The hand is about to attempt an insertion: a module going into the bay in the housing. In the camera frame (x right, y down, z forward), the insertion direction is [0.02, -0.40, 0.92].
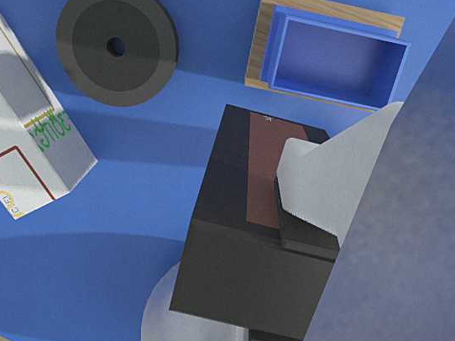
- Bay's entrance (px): (338, 66)
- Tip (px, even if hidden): (269, 139)
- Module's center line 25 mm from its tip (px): (271, 160)
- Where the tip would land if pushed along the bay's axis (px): (268, 139)
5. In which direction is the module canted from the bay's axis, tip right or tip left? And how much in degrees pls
1 deg right
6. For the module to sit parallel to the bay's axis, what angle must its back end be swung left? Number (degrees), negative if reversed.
-1
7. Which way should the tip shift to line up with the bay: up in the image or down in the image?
Up
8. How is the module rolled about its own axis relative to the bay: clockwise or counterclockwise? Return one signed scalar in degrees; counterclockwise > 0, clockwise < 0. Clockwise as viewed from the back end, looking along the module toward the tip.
-3
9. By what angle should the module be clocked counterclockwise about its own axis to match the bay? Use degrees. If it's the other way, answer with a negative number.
3
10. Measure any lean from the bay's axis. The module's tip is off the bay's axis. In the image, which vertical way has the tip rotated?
Down
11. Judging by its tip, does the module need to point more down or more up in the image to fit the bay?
up
